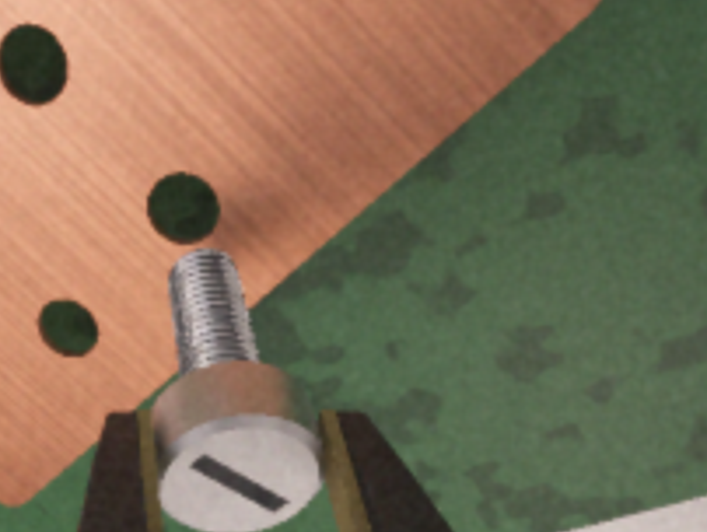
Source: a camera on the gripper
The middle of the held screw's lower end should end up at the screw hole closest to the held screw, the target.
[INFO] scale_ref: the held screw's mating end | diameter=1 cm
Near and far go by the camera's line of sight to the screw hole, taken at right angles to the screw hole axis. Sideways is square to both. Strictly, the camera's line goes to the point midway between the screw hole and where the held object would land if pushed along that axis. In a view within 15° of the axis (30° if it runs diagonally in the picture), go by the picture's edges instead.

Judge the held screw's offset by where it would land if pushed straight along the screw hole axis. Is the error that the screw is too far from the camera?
Yes
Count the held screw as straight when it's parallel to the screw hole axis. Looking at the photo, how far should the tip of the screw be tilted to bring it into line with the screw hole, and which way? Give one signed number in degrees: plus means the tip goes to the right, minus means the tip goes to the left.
21°
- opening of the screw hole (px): [182, 209]
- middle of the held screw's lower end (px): [202, 276]
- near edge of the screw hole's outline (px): [200, 177]
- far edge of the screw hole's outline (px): [165, 239]
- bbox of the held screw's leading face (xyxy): [168, 246, 236, 305]
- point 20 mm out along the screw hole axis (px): [145, 268]
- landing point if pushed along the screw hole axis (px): [216, 250]
